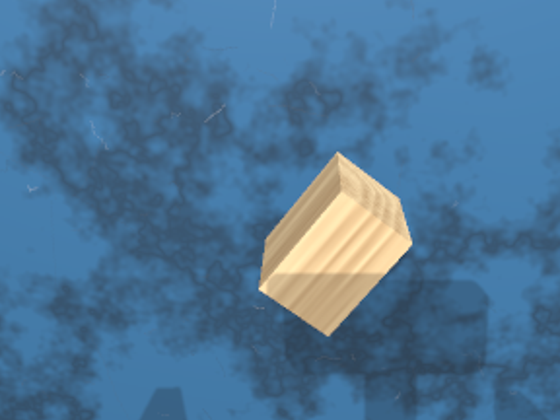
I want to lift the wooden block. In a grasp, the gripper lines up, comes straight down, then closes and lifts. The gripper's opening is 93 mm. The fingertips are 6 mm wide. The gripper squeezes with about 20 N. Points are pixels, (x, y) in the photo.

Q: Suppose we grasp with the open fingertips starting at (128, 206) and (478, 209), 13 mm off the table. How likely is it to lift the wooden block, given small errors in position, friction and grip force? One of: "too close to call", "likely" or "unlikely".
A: likely
